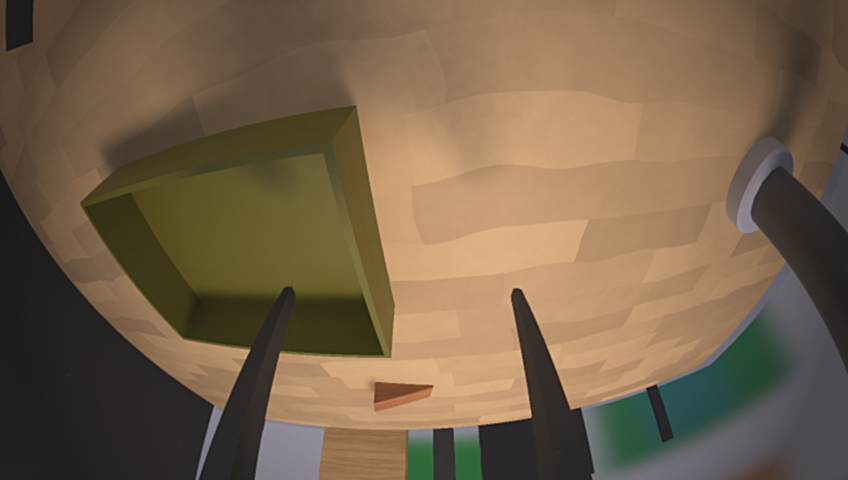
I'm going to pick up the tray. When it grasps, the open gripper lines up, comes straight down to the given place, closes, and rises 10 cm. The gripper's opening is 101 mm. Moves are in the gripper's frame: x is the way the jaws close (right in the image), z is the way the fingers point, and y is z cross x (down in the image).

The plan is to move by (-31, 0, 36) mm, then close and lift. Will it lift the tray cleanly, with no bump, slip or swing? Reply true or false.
true
